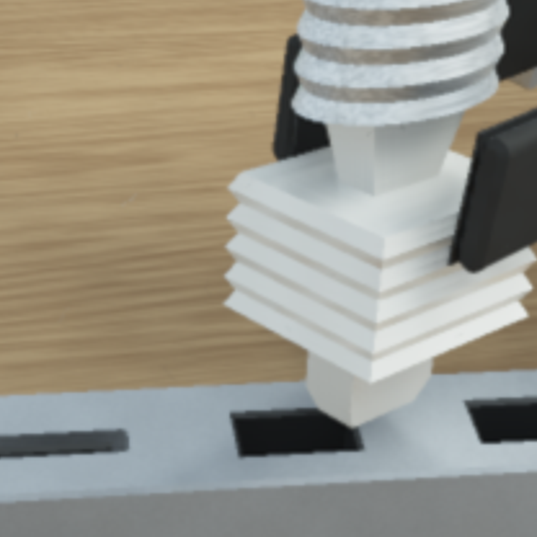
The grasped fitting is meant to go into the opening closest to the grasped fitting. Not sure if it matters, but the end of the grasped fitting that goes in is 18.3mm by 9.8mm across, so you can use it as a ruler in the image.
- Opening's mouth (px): (296, 431)
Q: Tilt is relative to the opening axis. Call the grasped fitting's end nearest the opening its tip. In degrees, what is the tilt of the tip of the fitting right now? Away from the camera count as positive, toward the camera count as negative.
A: -7.7°
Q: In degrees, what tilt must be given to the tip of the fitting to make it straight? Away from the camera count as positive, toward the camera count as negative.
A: +7.7°
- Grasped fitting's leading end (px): (366, 404)
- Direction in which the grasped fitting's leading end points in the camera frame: [-0.05, 0.83, 0.55]
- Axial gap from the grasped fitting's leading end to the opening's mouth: 4.4 mm
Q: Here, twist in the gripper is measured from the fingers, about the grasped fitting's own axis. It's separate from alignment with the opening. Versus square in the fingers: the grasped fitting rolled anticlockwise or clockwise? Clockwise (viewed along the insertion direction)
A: Clockwise
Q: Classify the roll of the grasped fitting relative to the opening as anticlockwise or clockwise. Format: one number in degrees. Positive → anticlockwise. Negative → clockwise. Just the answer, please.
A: 34.0
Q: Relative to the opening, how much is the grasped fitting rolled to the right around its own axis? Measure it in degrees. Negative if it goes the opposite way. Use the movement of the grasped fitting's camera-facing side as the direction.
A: 34.0
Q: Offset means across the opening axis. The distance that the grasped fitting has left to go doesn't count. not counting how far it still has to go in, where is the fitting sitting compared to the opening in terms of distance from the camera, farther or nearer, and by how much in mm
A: farther, 3.0 mm
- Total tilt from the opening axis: 7.7°
